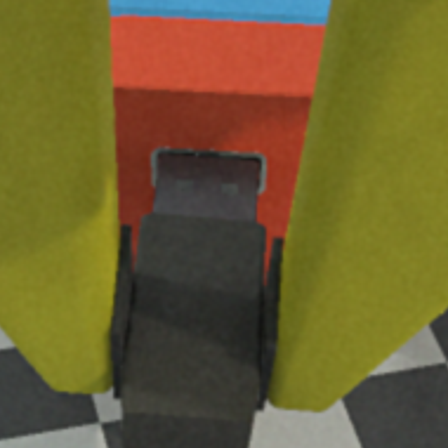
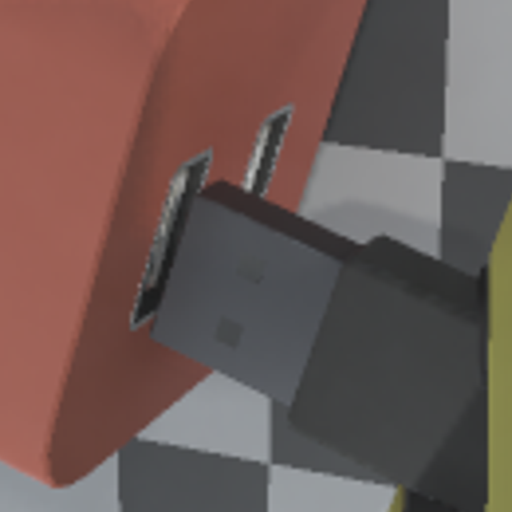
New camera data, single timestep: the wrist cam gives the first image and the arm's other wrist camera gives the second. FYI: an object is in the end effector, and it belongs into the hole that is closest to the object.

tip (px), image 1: (208, 170)
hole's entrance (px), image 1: (208, 171)
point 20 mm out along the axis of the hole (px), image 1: (198, 286)
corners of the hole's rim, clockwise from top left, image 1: (156, 151), (262, 157), (259, 191), (156, 185)
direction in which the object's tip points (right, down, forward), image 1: [0.06, -0.80, 0.60]
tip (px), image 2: (183, 257)
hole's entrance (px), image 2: (170, 240)
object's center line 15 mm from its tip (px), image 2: (368, 347)
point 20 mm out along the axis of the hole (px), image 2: (415, 357)
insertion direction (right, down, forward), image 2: [-0.89, -0.42, 0.16]
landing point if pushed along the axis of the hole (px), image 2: (160, 246)
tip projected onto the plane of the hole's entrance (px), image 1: (209, 160)
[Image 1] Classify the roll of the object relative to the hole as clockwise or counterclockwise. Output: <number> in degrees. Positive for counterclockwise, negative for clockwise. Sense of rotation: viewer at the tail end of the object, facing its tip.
-2
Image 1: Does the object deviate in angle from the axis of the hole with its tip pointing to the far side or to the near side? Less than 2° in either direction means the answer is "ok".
ok
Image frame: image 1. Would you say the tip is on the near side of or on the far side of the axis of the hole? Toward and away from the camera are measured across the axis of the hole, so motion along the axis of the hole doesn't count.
near side
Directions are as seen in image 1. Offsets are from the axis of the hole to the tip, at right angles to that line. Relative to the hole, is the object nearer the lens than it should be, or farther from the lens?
Nearer
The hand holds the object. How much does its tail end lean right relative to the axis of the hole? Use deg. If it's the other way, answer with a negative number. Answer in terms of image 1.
0
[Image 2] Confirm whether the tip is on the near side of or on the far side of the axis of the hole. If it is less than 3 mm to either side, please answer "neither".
neither
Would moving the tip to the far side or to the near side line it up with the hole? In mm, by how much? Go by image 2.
1 mm to the far side
